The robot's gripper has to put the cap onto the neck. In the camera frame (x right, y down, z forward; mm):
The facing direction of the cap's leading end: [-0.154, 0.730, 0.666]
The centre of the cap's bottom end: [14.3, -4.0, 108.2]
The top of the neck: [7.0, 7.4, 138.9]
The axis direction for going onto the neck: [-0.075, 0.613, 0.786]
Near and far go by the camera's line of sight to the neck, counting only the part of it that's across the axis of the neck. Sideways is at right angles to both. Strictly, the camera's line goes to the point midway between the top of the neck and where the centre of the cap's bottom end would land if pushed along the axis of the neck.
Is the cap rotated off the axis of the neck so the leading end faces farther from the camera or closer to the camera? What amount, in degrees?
closer, 10 degrees
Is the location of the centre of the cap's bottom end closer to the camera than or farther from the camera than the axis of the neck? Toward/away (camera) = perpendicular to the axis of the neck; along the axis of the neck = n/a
closer
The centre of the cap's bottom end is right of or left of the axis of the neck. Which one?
right
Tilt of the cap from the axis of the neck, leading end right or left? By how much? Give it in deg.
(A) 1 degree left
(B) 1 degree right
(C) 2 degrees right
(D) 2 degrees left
D
